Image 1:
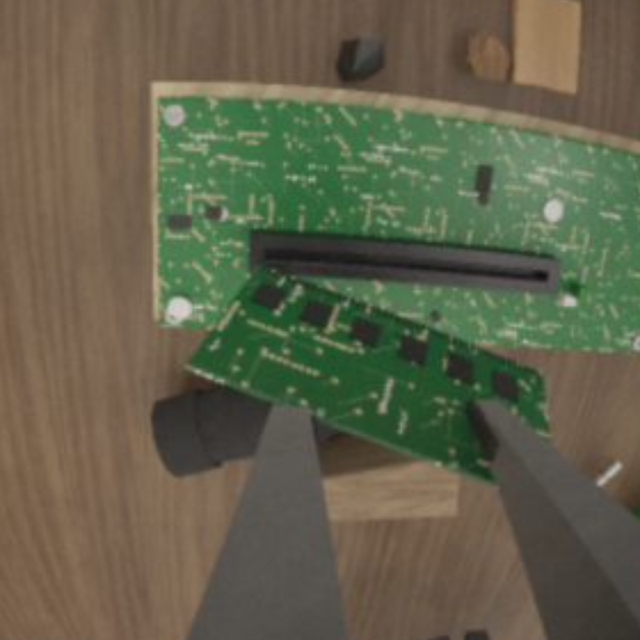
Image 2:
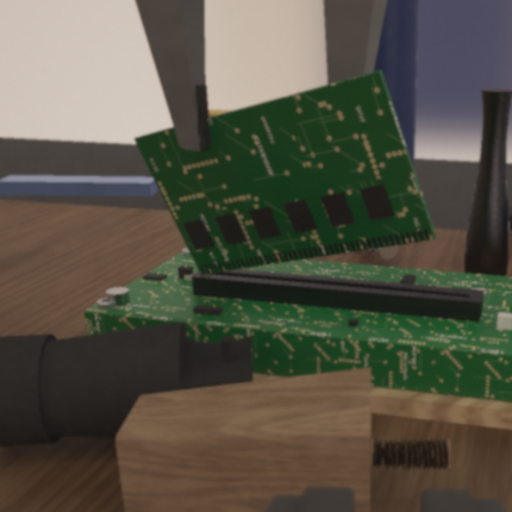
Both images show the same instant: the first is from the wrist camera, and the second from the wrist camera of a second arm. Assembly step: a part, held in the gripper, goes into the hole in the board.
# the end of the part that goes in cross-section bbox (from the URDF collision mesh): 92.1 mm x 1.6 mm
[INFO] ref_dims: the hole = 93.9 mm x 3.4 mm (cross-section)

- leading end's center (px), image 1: (404, 319)
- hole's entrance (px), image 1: (416, 265)
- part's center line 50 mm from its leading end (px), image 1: (378, 436)
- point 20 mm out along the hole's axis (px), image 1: (434, 288)
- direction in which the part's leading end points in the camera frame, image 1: [0.36, -0.54, 0.76]
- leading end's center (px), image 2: (309, 258)
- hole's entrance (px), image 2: (335, 283)
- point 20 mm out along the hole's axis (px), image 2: (334, 227)
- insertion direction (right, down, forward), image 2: [-0.02, 0.93, 0.37]
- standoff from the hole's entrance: 13 mm
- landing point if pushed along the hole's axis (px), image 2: (310, 294)
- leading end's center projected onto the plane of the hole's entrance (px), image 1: (394, 302)
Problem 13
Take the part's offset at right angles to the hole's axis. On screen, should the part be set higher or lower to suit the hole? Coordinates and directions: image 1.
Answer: higher
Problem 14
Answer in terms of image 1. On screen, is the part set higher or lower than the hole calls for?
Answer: lower
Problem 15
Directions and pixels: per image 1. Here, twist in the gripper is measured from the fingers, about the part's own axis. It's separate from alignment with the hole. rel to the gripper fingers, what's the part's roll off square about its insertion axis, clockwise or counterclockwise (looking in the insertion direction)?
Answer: clockwise
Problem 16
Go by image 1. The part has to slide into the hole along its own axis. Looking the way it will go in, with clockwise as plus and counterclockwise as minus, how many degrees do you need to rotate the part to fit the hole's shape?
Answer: -10°
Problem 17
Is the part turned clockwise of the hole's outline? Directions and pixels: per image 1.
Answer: Yes.
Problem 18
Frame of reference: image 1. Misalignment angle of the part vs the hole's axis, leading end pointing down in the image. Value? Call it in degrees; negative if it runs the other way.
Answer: -9
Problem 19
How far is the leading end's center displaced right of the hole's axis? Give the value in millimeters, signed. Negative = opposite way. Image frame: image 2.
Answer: -9
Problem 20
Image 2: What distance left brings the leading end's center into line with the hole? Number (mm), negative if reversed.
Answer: -9
